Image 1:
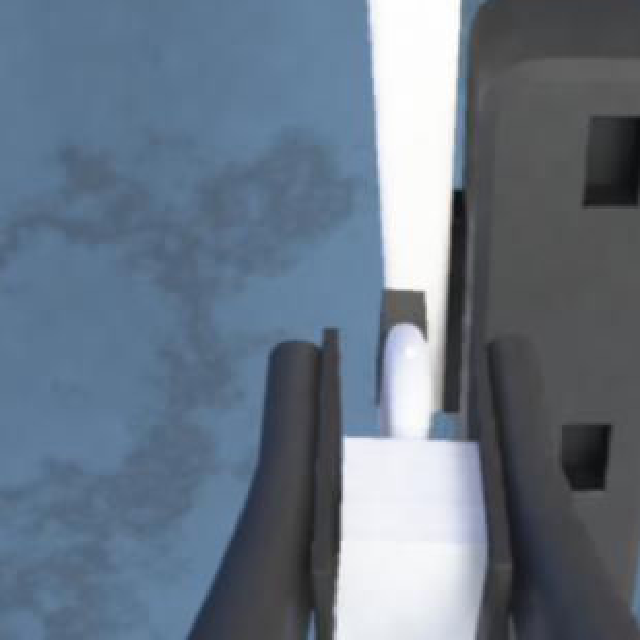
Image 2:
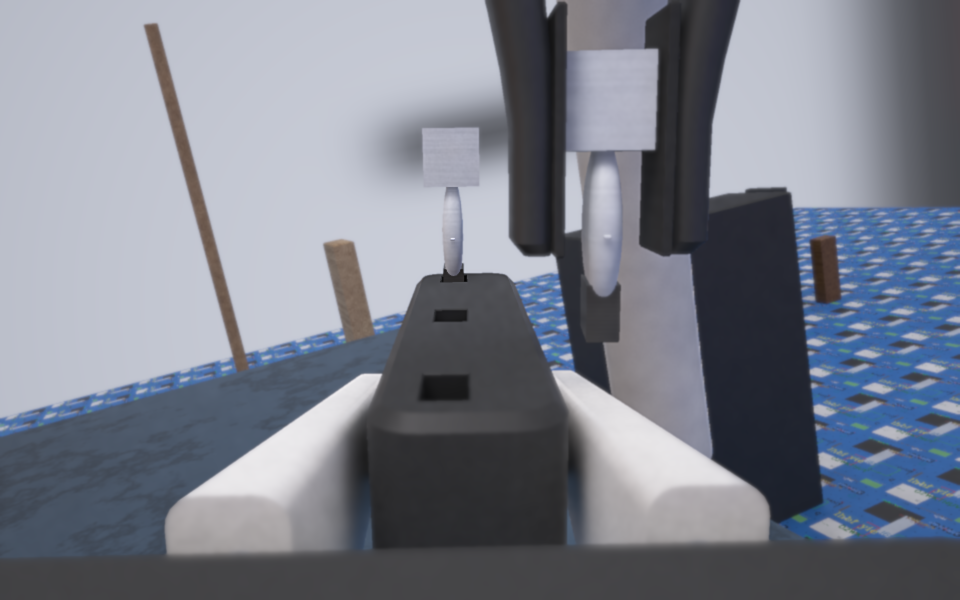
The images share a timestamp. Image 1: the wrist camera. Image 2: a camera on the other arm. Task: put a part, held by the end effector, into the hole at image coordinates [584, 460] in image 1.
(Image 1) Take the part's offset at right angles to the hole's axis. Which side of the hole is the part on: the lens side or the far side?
the lens side
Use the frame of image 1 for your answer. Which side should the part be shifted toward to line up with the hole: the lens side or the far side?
the far side
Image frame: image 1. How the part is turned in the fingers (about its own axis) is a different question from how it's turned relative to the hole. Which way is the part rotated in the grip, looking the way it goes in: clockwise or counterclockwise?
clockwise
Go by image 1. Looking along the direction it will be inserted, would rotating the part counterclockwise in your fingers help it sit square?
Yes
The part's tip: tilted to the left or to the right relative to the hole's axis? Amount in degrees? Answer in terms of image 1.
0.0°
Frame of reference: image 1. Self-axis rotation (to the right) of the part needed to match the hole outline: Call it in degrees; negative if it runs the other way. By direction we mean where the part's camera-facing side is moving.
-4.5
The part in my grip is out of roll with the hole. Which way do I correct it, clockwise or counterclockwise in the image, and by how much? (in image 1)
Counterclockwise, by 4.5°.
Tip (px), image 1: [400, 323]
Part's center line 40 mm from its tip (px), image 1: [408, 590]
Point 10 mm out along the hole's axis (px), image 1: [595, 517]
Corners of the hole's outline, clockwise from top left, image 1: [563, 426], [611, 425], [603, 492], [557, 493]
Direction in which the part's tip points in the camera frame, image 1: [-0.07, -0.54, 0.84]
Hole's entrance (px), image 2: [450, 314]
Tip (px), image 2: [598, 334]
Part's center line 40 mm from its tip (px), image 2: [603, 64]
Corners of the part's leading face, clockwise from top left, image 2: [581, 327], [610, 327], [618, 342], [586, 342]
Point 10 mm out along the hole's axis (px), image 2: [449, 261]
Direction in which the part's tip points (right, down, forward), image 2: [0.01, 0.98, 0.19]
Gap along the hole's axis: 0.13 cm
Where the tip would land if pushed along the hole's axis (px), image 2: [598, 342]
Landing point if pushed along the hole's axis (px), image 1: [400, 317]
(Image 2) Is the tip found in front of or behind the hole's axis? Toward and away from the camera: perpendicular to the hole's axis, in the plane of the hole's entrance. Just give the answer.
In front
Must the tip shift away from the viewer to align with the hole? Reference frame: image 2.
Yes
